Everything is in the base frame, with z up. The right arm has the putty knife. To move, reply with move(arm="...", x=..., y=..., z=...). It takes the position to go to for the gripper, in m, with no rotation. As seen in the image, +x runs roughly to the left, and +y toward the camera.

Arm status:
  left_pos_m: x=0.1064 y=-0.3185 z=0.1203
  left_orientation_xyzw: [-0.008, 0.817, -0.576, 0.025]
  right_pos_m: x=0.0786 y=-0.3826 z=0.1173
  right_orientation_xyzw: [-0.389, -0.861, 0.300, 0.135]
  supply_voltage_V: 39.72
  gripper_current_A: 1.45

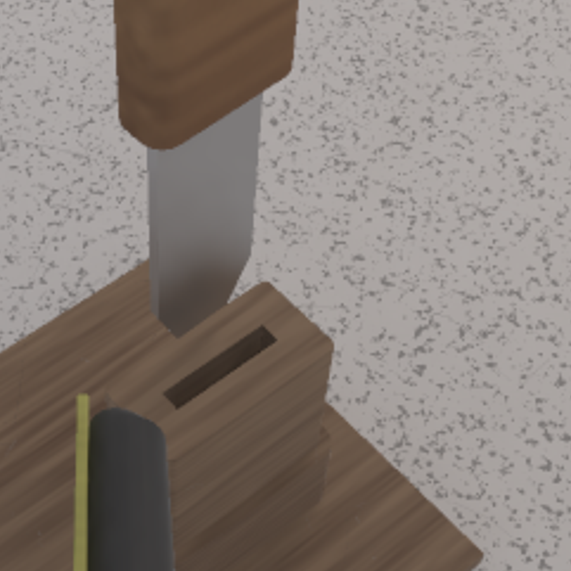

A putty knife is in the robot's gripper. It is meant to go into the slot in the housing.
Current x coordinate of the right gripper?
0.0786 m
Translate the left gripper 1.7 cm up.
move(arm="left", x=0.1064, y=-0.3185, z=0.1373)
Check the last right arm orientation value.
[-0.389, -0.861, 0.300, 0.135]
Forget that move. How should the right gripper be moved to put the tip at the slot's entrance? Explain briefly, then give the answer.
Now at x=0.0786 y=-0.3826 z=0.1173
Move by x=-0.0026 y=0.0054 z=-0.0028
x: 0.0786 - 0.0026 = 0.0760
y: -0.3826 + 0.0054 = -0.3772
z: 0.1173 - 0.0028 = 0.1145
So: move(arm="right", x=0.0760, y=-0.3772, z=0.1145)
